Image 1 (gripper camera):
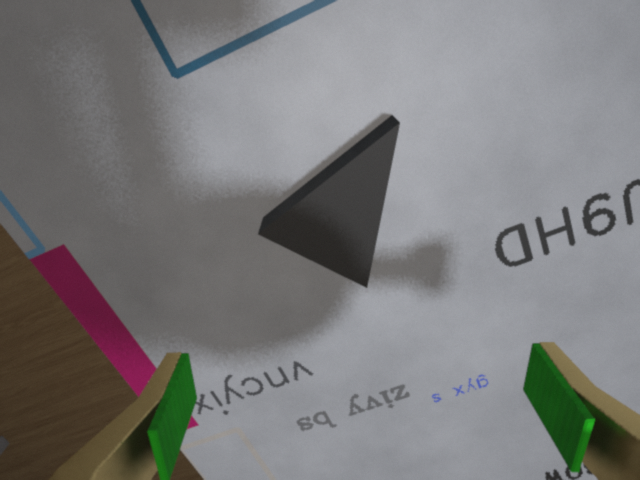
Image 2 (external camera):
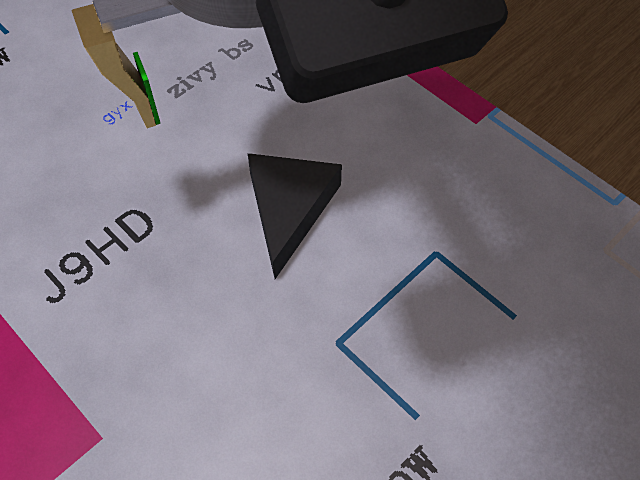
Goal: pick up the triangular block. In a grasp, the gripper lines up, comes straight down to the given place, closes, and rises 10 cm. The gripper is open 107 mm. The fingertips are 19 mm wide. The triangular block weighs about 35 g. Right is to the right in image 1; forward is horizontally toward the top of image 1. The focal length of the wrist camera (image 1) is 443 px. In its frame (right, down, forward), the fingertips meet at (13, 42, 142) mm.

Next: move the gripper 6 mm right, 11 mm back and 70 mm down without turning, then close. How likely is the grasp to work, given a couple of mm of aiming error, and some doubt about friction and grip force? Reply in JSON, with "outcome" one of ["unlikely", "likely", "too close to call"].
{"outcome": "too close to call"}

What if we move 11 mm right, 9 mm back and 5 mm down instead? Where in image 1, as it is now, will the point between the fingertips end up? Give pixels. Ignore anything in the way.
(390, 381)

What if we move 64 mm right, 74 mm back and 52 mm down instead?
(473, 417)

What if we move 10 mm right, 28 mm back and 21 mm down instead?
(378, 389)

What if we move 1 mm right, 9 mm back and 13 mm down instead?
(356, 367)

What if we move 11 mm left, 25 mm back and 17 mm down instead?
(324, 392)

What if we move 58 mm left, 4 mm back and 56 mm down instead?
(216, 292)

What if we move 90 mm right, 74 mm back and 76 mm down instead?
(506, 383)
